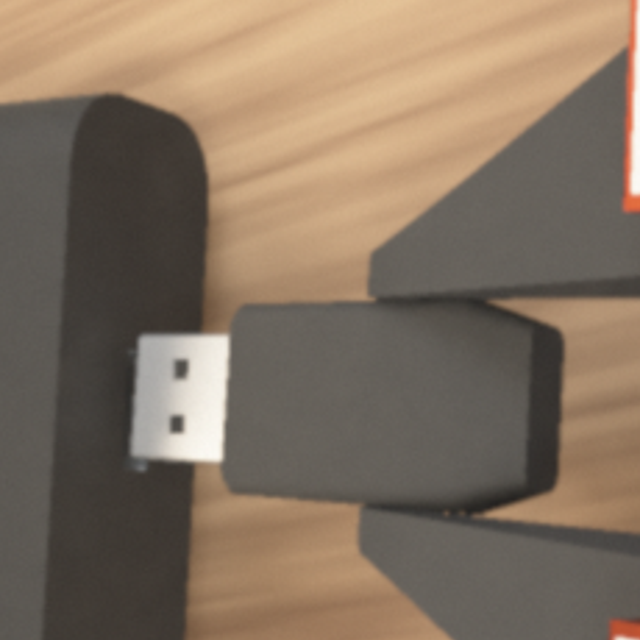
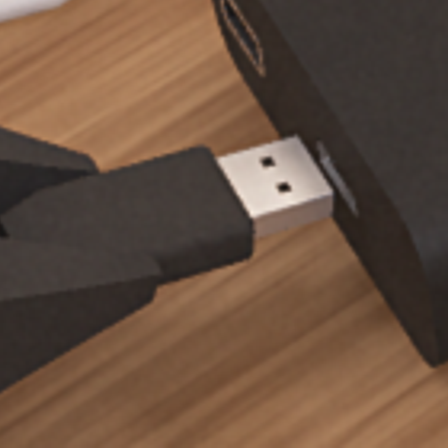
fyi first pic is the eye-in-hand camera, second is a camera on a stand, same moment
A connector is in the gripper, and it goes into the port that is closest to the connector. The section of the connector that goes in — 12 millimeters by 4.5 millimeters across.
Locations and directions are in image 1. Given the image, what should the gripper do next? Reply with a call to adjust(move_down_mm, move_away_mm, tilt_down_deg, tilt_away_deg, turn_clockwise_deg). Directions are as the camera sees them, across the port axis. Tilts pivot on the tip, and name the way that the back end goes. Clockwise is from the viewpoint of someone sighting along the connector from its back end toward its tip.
adjust(1.3, 3.1, 1, 9, -2)
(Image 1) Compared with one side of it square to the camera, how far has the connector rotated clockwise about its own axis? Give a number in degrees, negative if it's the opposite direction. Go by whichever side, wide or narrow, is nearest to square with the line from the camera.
+4
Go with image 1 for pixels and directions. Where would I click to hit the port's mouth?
[136, 410]
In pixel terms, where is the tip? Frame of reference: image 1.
[148, 397]
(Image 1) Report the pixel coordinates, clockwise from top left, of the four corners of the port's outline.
[128, 349], [152, 352], [145, 470], [121, 469]
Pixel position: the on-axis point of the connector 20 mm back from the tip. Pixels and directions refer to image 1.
[320, 402]
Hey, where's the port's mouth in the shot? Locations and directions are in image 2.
[337, 177]
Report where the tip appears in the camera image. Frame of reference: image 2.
[315, 175]
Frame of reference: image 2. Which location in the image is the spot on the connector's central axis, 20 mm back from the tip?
[171, 217]
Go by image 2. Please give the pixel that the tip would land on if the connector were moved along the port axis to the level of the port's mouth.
[338, 166]
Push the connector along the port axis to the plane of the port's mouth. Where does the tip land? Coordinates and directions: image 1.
[121, 396]
